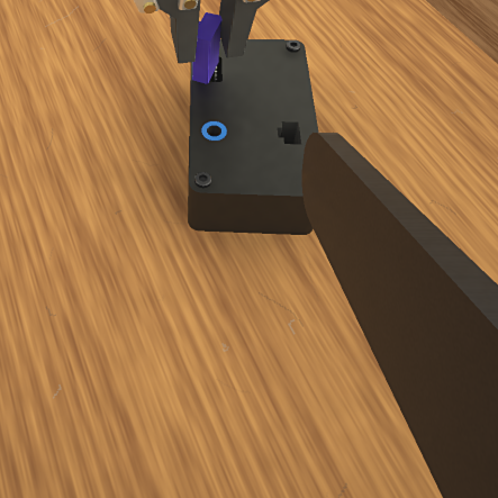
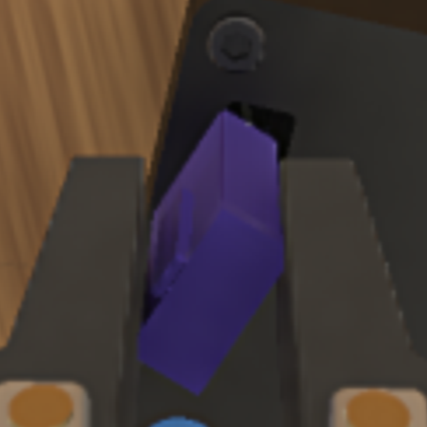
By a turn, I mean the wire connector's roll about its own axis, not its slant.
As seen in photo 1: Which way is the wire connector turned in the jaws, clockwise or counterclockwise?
clockwise
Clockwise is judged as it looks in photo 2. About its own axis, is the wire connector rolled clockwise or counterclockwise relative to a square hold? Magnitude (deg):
clockwise, 31 degrees
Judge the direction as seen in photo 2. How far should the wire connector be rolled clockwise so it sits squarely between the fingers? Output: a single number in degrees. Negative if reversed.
-31
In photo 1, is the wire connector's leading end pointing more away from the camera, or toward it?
away
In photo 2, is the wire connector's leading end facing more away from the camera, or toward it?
away
